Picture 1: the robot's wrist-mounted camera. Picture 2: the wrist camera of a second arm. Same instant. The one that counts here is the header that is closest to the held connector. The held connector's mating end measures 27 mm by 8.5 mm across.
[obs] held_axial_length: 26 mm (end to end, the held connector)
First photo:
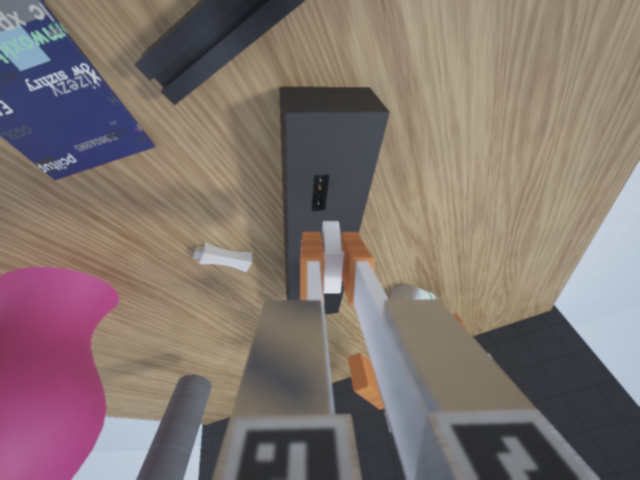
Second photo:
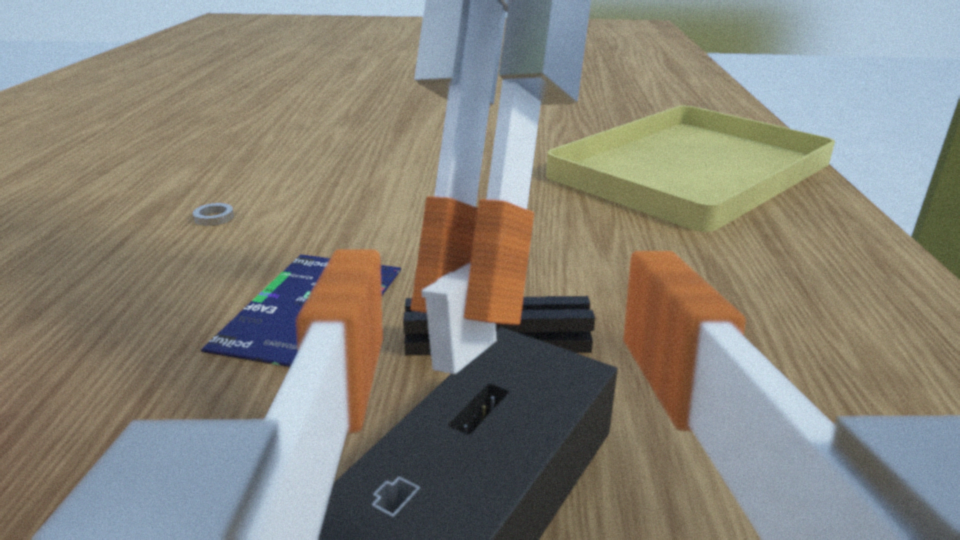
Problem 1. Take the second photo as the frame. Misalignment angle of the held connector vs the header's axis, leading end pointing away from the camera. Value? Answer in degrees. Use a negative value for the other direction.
-11

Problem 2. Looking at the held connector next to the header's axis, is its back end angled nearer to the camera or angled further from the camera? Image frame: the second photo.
further

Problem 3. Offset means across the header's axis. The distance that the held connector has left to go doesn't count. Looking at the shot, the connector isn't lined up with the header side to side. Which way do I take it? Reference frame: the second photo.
Right

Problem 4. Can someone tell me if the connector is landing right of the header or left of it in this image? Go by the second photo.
It's landing left of it.

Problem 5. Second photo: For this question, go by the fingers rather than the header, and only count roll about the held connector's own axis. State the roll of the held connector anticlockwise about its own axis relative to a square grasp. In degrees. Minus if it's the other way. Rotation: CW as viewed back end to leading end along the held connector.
1

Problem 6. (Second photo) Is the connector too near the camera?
Yes

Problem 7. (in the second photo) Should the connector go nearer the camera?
No

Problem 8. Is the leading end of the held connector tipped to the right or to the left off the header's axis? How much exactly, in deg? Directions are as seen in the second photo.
right, 4°

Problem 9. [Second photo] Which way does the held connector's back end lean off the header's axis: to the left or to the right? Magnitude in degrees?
left, 4°
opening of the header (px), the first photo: (320,194)
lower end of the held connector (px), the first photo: (329,240)
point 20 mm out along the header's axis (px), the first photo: (326,216)
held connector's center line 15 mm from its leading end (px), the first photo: (331,258)
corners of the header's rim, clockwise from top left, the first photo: (313,175), (329,174), (325,210), (311,211)
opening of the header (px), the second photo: (479,408)
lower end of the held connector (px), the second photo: (465,354)
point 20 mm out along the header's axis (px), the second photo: (479,362)
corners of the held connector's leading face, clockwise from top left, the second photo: (431,370), (475,337), (497,340), (455,374)
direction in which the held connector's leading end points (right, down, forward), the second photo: [0.07, 0.95, 0.30]
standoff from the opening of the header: 29.4 mm
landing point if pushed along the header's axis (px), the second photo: (466,424)
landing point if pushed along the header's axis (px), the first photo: (320,206)

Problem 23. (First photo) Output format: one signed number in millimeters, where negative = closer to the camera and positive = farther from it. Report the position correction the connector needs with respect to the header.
-9.7

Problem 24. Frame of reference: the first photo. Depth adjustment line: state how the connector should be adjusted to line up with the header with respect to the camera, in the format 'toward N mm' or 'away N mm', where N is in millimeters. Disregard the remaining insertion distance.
toward 9.7 mm
